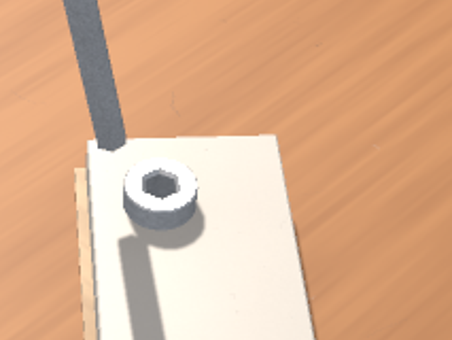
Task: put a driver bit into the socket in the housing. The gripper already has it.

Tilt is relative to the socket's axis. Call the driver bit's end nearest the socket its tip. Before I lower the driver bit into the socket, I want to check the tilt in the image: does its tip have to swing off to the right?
No
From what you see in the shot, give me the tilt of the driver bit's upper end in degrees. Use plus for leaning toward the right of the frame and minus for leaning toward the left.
-10°
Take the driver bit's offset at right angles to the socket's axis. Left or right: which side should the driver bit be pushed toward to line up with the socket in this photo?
right
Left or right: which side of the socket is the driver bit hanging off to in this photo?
left
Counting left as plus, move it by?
-10.8 mm
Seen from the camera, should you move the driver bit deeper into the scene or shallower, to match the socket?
Shallower
